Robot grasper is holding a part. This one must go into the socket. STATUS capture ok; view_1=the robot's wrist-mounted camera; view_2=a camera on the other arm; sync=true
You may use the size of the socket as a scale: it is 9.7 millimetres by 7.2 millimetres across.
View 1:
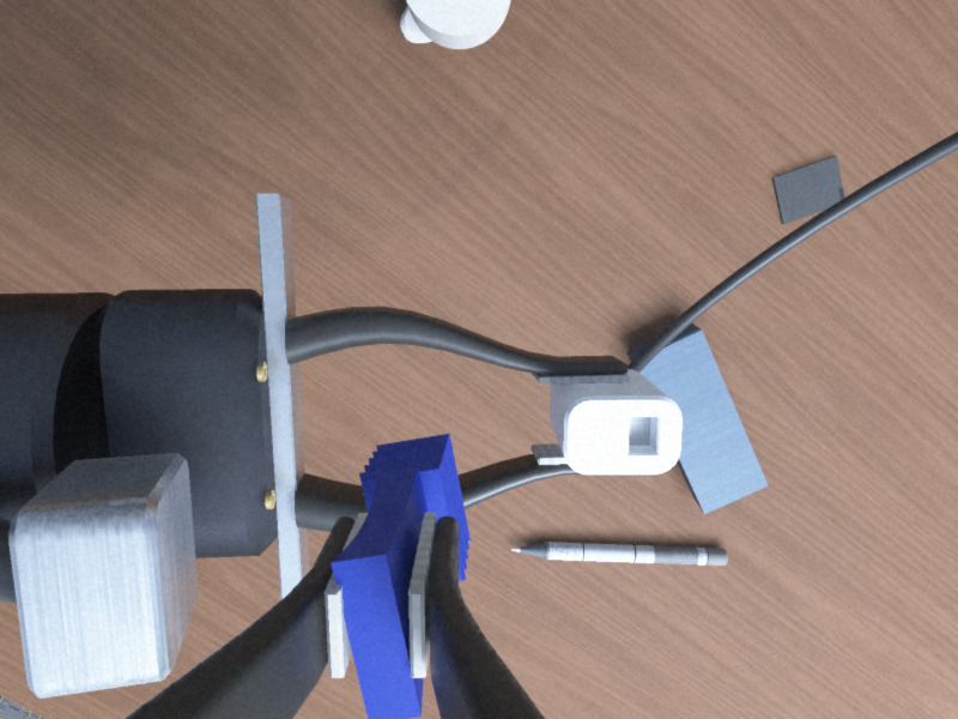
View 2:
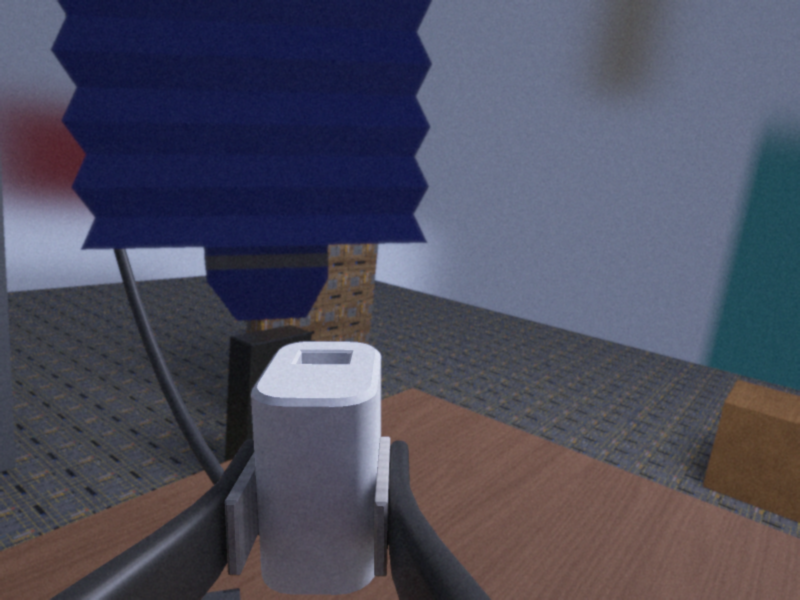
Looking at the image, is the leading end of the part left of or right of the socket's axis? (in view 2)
Left
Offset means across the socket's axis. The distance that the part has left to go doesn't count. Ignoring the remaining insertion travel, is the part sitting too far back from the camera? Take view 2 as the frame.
No.
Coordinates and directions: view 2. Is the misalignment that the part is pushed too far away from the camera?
No
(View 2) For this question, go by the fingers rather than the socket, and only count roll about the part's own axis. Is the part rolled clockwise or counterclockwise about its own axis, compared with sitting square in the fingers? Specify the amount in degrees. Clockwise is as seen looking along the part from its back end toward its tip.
10 degrees counterclockwise
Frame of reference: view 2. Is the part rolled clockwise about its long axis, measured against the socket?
No
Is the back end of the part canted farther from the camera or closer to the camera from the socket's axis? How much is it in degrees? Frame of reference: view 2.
2 degrees closer
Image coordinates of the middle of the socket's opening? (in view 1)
[643, 435]
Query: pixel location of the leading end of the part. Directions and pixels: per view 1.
[427, 480]
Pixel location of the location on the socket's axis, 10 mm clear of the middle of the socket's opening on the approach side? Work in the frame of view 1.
[653, 447]
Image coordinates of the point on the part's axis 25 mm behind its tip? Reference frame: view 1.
[412, 529]
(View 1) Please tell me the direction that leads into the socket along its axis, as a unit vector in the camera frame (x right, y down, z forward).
[0.00, -0.18, 0.98]
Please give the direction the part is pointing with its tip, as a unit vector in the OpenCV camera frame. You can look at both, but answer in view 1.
[0.04, -0.18, 0.98]
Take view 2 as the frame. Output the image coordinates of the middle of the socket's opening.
[323, 356]
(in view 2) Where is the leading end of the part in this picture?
[273, 312]
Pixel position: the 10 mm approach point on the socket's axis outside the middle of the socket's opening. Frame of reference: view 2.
[322, 305]
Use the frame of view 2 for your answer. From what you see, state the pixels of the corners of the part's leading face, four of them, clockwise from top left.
[241, 306], [305, 304], [306, 317], [236, 320]
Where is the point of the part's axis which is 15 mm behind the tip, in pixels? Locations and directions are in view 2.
[263, 133]
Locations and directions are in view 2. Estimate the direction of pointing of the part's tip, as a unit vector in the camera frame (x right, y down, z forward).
[-0.01, 0.96, 0.28]
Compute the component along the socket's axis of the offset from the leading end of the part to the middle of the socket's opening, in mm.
23.2
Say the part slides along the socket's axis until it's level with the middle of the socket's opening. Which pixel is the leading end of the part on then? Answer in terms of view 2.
[283, 541]
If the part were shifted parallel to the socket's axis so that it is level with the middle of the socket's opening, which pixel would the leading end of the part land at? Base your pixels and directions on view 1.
[434, 448]
